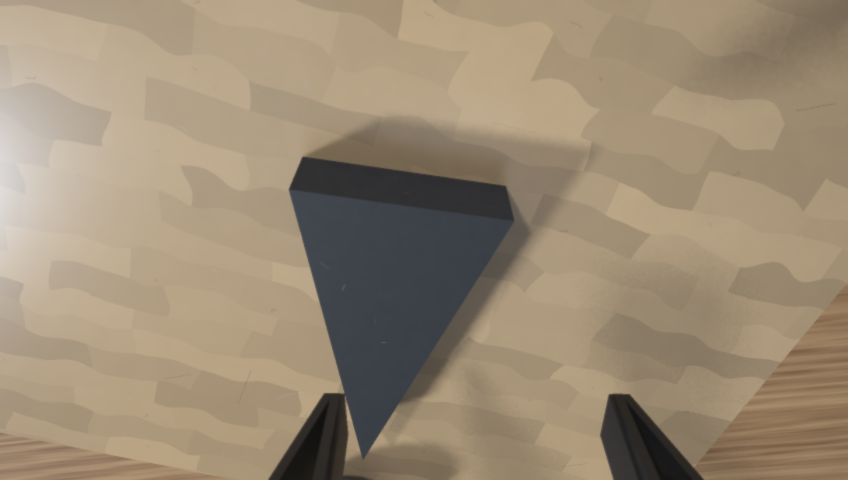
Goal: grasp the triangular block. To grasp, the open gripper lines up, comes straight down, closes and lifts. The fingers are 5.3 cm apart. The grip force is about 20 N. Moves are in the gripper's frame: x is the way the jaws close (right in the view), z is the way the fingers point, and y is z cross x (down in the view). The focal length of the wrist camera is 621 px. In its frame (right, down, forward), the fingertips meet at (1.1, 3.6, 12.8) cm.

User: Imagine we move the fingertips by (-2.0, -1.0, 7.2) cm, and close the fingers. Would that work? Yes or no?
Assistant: No

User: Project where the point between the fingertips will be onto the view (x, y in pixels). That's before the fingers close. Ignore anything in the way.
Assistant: (392, 206)

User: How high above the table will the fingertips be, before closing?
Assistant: 1.0 cm

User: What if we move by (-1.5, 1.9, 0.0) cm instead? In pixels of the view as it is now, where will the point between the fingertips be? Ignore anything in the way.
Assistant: (402, 475)

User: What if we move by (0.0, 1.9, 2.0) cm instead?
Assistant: (466, 405)
